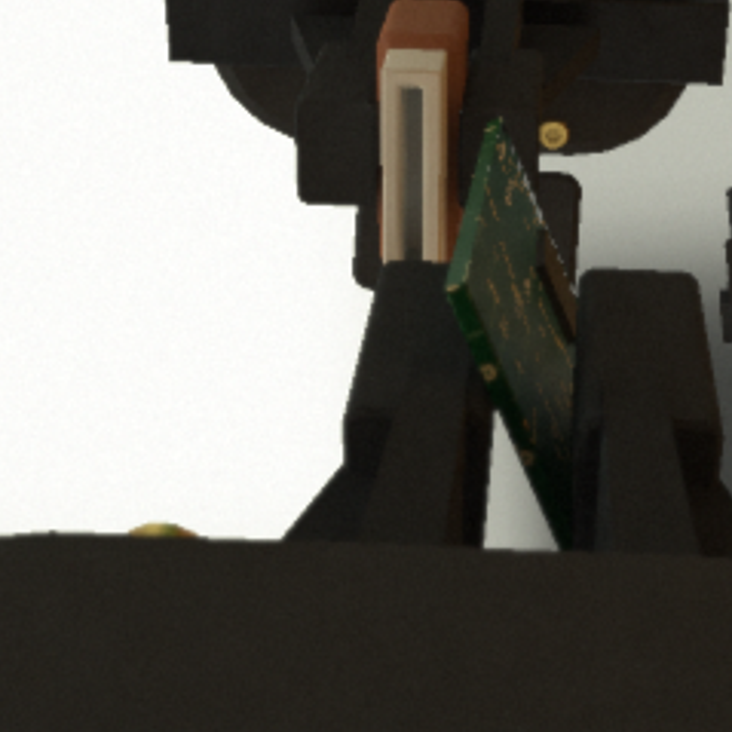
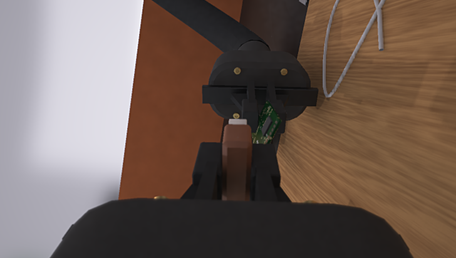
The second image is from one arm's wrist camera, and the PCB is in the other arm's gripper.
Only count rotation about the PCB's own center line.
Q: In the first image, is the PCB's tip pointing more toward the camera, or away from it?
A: away
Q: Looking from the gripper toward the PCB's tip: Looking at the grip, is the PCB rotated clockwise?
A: no
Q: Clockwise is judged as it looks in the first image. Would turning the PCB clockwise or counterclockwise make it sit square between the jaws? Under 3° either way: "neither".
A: clockwise
